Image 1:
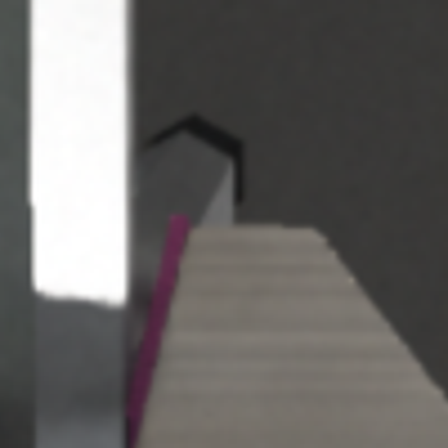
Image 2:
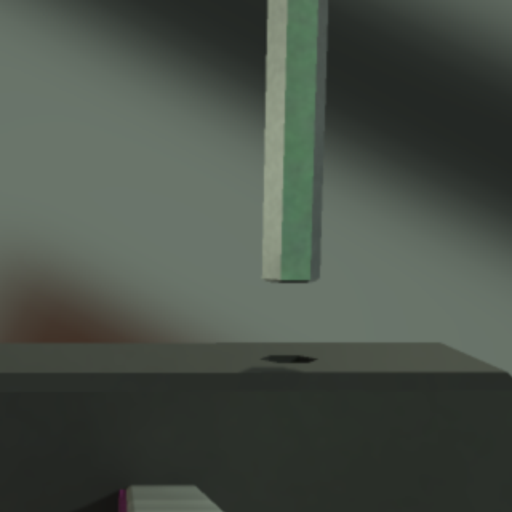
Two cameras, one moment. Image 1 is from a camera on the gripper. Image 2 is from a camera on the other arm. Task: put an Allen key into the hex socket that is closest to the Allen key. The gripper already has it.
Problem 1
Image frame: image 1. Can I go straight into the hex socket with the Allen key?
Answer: Yes. It's lined up and straight, so push it straight in.

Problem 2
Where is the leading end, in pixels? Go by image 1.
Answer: [183, 188]

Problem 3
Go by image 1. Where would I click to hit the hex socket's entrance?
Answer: [193, 171]

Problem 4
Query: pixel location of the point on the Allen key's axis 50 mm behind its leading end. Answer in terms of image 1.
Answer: [84, 348]

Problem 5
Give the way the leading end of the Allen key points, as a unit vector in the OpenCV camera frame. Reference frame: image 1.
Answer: [0.00, -0.07, 1.00]

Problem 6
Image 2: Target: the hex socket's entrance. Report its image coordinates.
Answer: [288, 359]

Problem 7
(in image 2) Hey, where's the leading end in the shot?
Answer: [290, 281]

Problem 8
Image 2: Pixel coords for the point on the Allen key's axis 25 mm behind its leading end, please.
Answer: [297, 30]

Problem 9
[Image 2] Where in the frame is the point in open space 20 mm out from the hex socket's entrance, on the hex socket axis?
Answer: [293, 164]

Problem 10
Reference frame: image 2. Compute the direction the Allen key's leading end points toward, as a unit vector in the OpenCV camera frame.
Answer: [0.00, 0.99, 0.17]

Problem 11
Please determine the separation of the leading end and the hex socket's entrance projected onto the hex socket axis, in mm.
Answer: 8.1 mm

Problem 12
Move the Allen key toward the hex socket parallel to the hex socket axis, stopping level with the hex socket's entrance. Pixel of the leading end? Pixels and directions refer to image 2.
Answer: [288, 359]

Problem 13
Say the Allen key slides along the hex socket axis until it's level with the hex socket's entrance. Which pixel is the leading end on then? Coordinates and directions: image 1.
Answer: [193, 171]
